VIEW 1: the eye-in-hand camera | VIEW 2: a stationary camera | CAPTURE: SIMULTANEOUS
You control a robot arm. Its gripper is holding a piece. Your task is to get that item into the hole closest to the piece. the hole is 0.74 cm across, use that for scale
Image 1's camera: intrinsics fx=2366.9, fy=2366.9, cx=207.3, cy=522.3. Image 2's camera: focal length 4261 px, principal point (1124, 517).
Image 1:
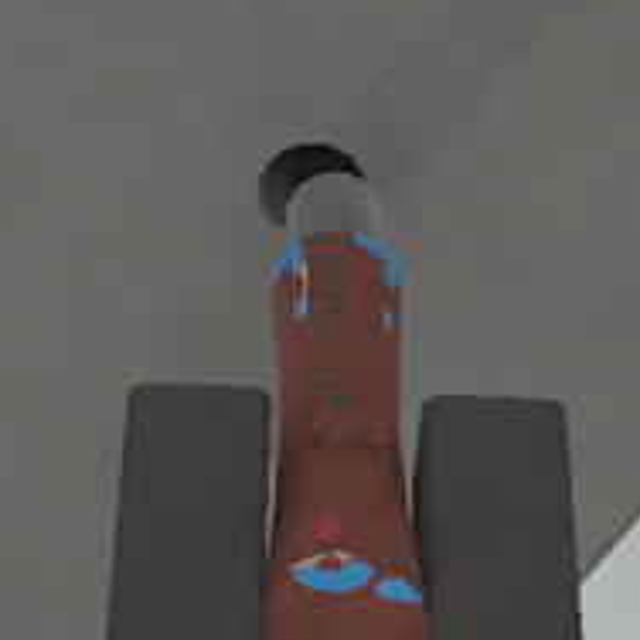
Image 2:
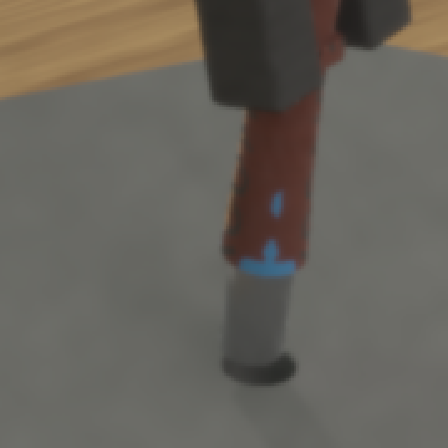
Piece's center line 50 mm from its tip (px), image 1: (343, 626)
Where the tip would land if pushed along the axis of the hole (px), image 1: (334, 195)
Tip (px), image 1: (334, 214)
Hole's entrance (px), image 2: (259, 364)
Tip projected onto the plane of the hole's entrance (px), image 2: (249, 370)
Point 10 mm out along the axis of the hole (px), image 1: (311, 266)
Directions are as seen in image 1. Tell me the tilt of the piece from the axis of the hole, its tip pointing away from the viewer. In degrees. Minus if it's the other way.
5
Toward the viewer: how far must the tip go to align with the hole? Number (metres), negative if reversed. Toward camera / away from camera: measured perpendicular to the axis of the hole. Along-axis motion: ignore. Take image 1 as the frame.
0.000
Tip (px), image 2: (250, 348)
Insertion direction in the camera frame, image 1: [0.04, -0.60, 0.80]
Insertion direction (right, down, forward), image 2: [-0.15, 0.82, 0.56]
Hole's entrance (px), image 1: (312, 192)
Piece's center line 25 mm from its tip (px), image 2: (278, 142)
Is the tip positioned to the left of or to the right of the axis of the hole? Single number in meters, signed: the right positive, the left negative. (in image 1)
0.001
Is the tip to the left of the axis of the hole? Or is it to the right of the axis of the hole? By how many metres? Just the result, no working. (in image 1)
Right, 0.001 m
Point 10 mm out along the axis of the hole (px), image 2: (262, 281)
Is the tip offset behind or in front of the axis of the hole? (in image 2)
In front
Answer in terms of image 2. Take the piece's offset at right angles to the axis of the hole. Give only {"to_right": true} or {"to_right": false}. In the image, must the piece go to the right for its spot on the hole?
{"to_right": true}
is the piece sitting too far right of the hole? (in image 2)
no
